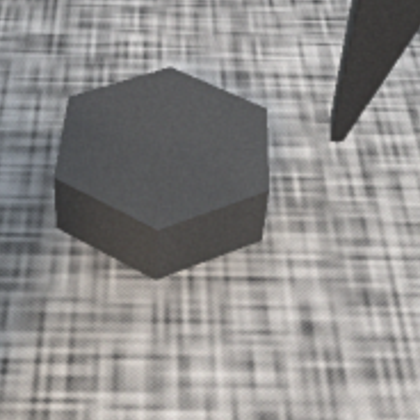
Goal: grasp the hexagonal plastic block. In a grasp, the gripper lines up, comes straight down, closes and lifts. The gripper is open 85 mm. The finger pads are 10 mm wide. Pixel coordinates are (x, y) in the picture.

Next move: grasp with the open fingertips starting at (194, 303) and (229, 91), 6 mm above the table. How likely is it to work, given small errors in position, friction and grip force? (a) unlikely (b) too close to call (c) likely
b
